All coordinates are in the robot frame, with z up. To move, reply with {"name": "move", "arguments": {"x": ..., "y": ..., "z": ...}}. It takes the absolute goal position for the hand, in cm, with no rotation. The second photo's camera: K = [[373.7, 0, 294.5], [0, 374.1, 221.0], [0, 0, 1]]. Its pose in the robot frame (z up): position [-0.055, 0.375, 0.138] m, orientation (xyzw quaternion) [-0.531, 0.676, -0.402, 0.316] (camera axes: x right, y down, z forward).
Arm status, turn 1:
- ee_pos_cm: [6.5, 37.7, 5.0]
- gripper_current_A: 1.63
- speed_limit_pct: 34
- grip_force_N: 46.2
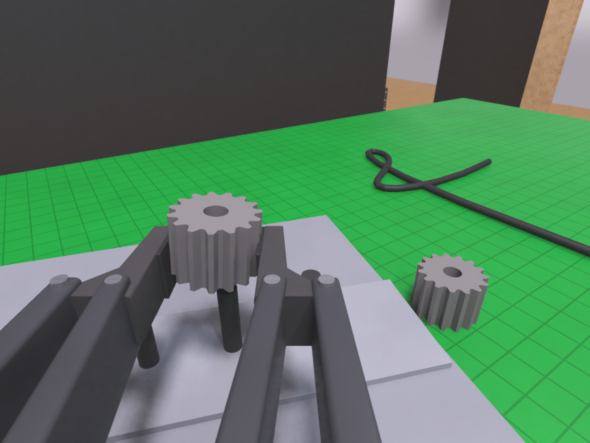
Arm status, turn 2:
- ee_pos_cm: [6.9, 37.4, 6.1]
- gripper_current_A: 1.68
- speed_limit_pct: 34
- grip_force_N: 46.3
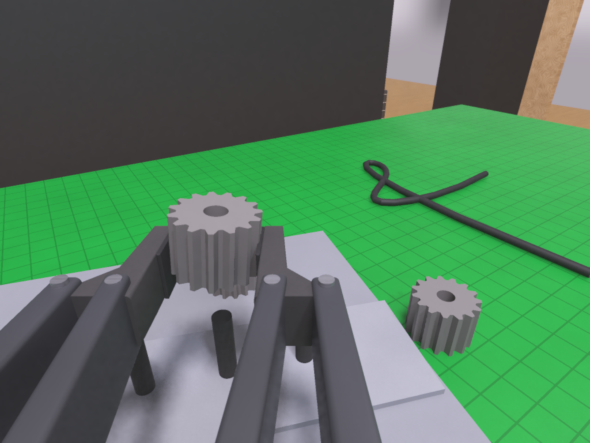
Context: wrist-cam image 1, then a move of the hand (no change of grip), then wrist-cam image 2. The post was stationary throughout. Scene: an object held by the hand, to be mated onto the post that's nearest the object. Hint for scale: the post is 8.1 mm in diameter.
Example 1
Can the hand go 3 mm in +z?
{"name": "move", "arguments": {"x": 6.9, "y": 37.4, "z": 6.4}}
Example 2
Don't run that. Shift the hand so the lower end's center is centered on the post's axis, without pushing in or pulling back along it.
{"name": "move", "arguments": {"x": 6.8, "y": 37.4, "z": 6.1}}
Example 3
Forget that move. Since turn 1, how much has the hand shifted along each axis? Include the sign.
[0.4, -0.3, 1.1]
